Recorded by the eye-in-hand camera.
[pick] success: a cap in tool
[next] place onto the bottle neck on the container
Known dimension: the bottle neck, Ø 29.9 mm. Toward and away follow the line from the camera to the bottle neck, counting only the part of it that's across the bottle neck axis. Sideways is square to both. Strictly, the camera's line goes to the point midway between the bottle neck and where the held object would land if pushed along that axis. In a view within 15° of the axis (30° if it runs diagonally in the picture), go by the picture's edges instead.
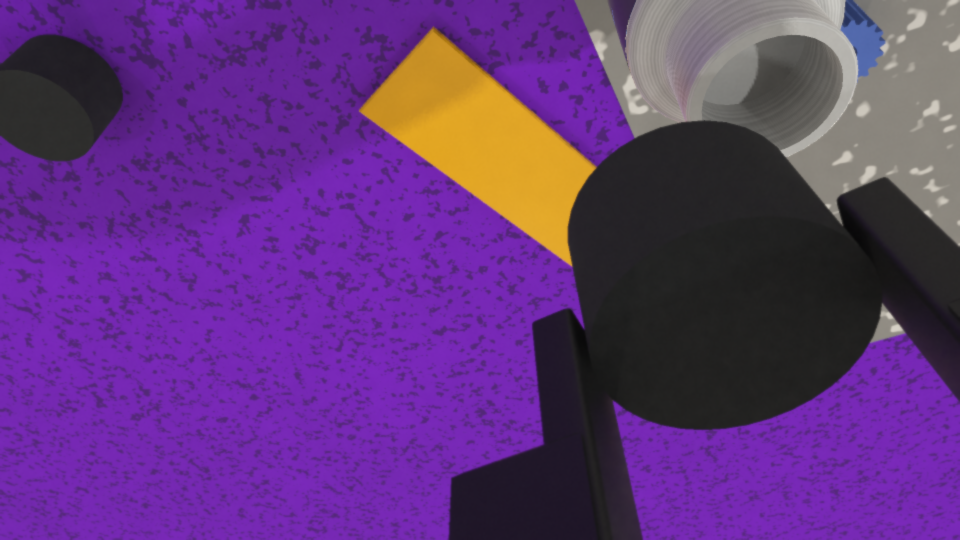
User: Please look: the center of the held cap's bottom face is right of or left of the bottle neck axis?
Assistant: Left
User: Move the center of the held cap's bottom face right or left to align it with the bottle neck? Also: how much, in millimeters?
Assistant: 20.5 mm right
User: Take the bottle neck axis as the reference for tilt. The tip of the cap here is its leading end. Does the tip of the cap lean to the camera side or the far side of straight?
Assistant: It leans to the far side, by 7°.
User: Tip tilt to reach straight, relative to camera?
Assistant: 7° toward the camera.
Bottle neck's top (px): (770, 99)
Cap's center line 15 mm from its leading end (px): (708, 287)
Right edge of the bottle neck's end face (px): (854, 59)
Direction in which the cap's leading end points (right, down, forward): [0.00, -0.60, 0.80]
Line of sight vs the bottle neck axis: 37°
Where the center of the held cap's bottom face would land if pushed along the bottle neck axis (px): (644, 112)
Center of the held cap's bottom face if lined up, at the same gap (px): (837, 211)
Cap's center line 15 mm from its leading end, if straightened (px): (704, 298)
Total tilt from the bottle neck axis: 8°
